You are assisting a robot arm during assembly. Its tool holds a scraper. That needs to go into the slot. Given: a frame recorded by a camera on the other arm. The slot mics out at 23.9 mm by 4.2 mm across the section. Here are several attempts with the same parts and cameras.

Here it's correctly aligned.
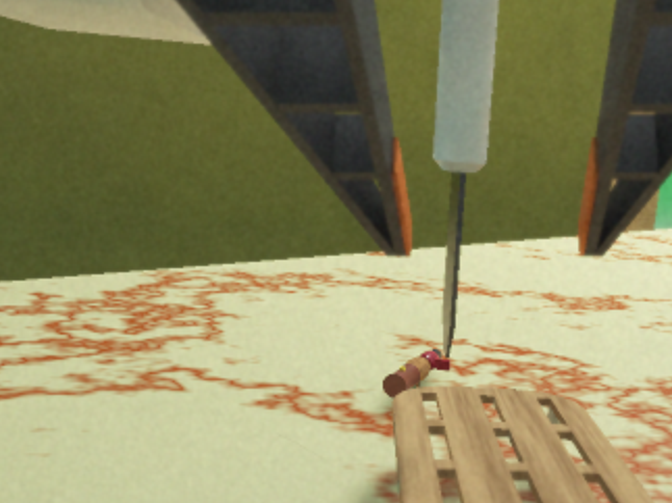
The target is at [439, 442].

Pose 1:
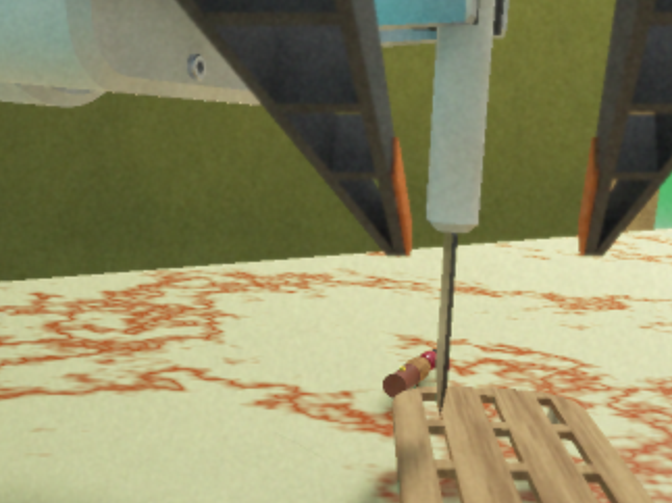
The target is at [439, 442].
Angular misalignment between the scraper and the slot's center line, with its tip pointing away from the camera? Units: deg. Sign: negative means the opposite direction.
0
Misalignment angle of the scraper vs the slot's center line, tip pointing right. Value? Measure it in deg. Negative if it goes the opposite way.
0
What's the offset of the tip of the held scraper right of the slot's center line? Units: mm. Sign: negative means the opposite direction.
-0.7
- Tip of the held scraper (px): [439, 406]
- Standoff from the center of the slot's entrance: 8.9 mm

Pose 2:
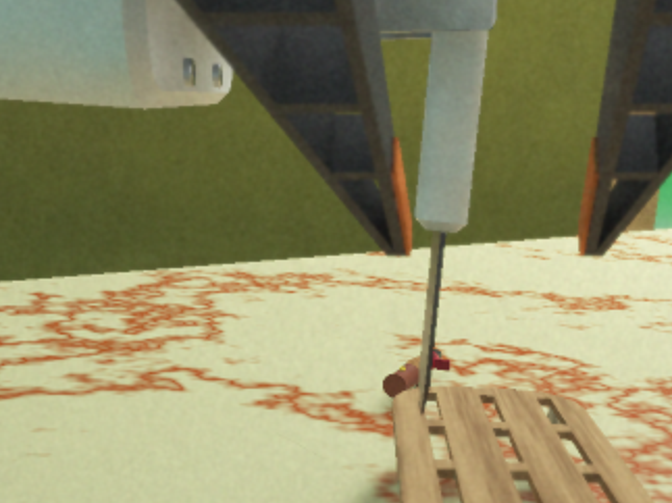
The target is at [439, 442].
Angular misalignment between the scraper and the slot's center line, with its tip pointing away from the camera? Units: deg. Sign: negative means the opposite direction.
-3
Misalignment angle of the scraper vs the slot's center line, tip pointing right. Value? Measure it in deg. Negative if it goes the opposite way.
-2
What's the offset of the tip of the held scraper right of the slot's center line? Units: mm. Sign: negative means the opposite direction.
-4.8
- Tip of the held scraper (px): [420, 410]
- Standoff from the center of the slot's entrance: 9.1 mm

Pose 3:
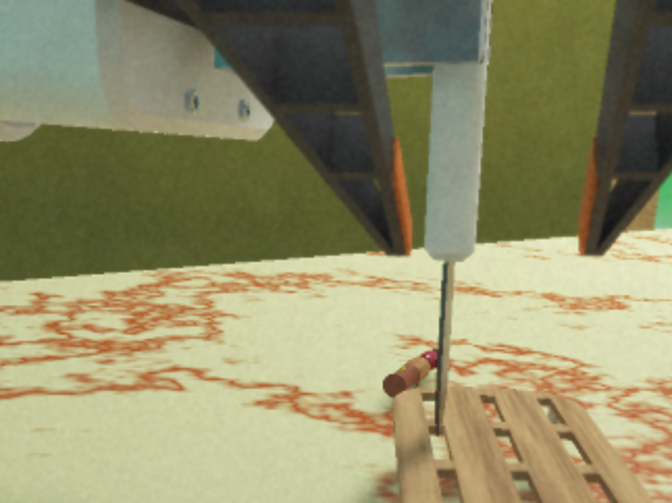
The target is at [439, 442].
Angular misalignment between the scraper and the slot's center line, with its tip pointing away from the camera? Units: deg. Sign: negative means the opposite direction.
-2
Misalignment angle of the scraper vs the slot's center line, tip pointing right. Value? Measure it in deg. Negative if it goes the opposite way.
1
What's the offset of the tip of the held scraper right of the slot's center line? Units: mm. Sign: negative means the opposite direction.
-0.3
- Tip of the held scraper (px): [439, 431]
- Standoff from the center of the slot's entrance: 2.2 mm

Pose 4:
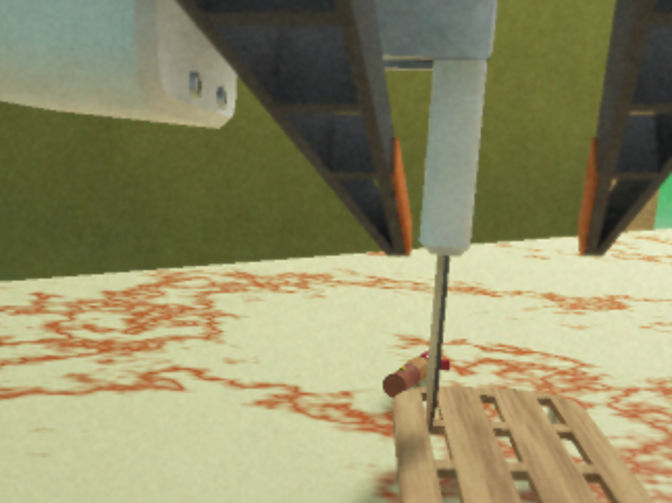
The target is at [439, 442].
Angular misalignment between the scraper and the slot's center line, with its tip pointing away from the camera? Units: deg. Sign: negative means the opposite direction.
-3
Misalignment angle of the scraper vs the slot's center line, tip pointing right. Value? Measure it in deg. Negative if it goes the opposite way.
-1
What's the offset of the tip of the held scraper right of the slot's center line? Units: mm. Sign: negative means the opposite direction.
-2.9
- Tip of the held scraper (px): [428, 426]
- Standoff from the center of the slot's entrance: 3.1 mm

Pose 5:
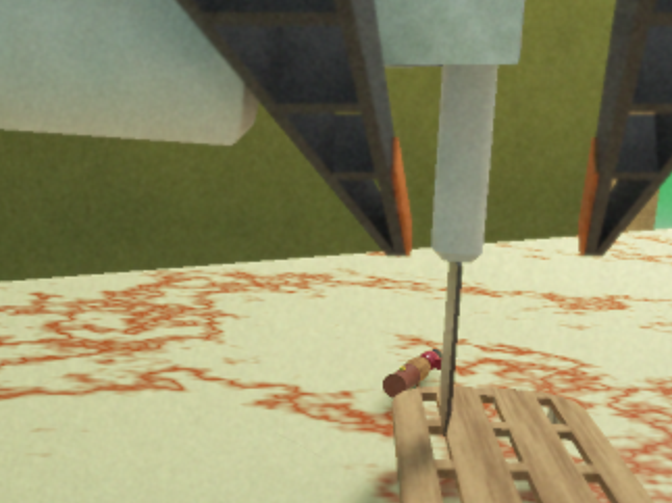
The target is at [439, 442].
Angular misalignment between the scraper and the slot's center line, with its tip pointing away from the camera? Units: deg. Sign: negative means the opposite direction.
0
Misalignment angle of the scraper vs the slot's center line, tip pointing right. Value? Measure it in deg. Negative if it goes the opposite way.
0
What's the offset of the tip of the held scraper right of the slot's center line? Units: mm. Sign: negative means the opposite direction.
0.6
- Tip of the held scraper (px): [443, 431]
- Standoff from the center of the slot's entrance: 2.7 mm
